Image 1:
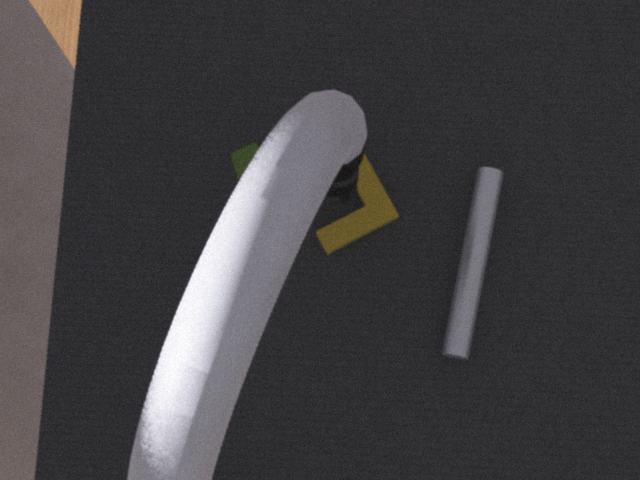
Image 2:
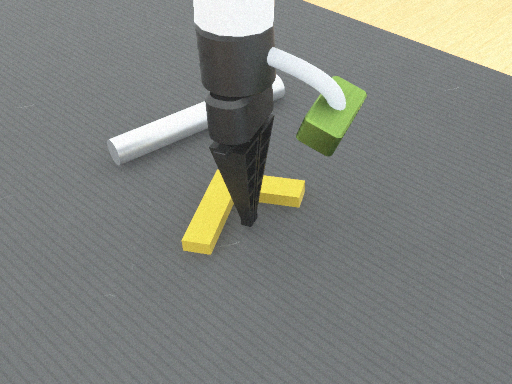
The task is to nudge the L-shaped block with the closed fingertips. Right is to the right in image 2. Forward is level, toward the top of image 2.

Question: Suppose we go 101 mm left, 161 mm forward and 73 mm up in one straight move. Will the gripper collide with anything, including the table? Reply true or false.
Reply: false
